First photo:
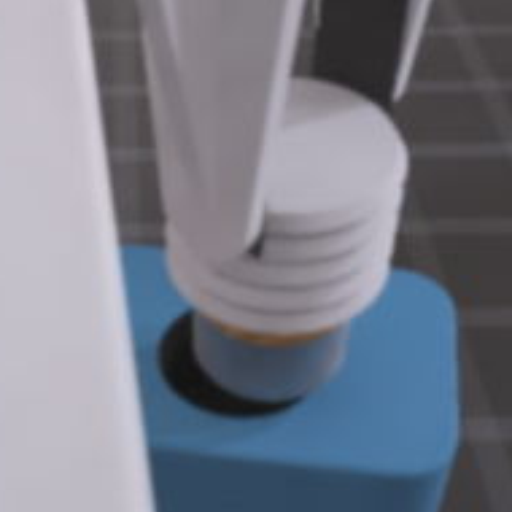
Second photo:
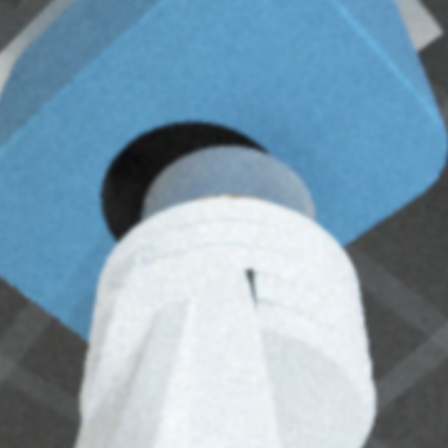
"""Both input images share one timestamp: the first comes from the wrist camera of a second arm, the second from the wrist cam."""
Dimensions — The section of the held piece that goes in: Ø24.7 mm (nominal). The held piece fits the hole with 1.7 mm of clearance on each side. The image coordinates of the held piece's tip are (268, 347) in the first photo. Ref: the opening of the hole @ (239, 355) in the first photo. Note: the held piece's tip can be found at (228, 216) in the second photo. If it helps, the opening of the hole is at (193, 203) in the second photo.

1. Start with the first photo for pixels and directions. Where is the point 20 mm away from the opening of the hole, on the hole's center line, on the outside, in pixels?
(245, 268)

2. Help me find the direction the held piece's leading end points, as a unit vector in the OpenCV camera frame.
[0.03, 0.67, 0.74]

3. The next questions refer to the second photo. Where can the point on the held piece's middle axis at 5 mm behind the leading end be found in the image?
(228, 236)

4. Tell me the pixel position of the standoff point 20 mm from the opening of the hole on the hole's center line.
(188, 285)

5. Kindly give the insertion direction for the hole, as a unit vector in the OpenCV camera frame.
[0.00, -0.72, 0.69]

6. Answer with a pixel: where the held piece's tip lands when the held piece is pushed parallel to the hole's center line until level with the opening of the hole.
(229, 196)

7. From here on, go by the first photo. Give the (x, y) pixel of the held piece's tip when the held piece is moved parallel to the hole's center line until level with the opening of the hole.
(266, 369)

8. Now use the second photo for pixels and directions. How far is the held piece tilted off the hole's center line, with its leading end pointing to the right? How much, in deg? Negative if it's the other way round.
-0.1
